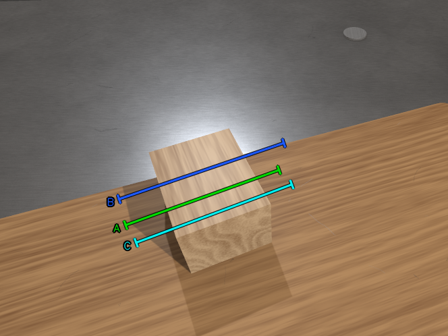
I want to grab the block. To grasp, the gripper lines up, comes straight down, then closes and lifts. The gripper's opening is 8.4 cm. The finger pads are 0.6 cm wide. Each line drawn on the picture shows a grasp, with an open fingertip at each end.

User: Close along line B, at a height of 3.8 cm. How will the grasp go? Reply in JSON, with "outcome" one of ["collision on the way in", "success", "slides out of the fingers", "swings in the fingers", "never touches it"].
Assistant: {"outcome": "never touches it"}
